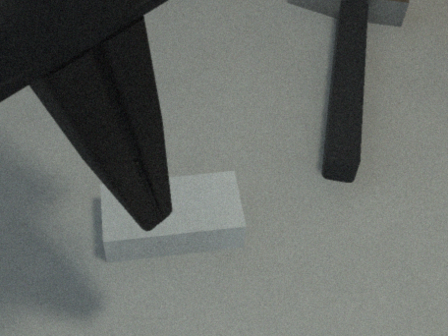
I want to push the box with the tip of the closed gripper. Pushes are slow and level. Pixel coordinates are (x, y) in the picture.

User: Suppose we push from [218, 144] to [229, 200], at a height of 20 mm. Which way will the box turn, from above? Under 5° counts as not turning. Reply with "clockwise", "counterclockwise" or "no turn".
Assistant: clockwise
